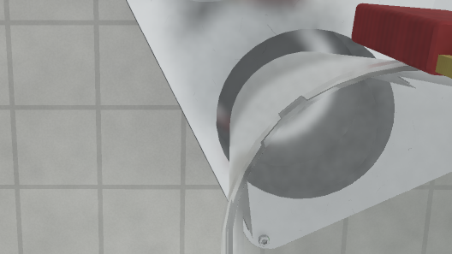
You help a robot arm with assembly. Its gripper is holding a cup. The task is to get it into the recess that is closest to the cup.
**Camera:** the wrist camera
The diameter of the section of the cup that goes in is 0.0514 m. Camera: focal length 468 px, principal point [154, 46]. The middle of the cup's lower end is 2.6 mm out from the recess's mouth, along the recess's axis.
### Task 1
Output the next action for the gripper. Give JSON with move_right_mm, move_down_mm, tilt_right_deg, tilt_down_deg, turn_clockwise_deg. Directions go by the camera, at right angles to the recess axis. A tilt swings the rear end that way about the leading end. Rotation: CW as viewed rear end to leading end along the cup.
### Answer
{"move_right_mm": 1.0, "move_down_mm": -1.9, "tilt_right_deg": 0, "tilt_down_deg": 0, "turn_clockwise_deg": 0}
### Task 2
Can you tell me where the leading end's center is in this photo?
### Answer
[304, 124]
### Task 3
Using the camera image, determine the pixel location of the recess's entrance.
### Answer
[305, 116]
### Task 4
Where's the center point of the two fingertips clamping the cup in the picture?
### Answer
[369, 193]
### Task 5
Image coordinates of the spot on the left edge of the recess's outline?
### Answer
[216, 116]
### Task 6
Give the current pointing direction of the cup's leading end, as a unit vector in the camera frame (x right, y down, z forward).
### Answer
[0.00, -0.19, 0.98]
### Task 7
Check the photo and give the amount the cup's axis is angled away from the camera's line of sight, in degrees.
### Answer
26
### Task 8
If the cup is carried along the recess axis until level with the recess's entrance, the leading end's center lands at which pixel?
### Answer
[302, 121]
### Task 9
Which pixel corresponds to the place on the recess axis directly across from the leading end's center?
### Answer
[307, 119]
